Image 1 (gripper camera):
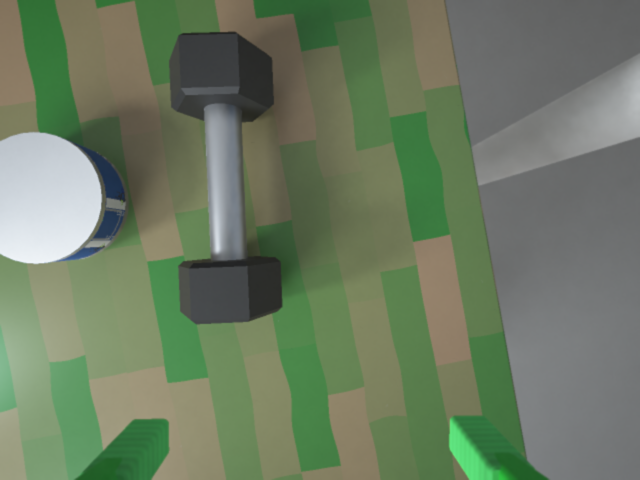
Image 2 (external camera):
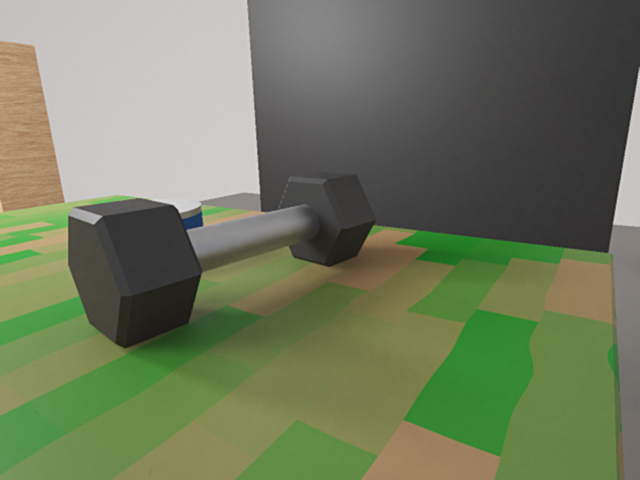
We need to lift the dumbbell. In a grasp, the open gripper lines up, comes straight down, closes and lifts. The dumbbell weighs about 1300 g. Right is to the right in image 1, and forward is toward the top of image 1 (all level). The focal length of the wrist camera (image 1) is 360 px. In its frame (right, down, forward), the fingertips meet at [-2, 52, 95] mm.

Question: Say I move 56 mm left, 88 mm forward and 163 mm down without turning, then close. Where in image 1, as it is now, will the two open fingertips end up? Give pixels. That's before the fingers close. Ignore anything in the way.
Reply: [180, 185] and [285, 186]

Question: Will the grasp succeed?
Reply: Yes

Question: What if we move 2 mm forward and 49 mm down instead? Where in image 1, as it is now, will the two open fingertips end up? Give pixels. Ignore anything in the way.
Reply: [218, 363] and [402, 361]

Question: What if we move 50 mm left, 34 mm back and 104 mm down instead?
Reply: [151, 394] and [286, 392]
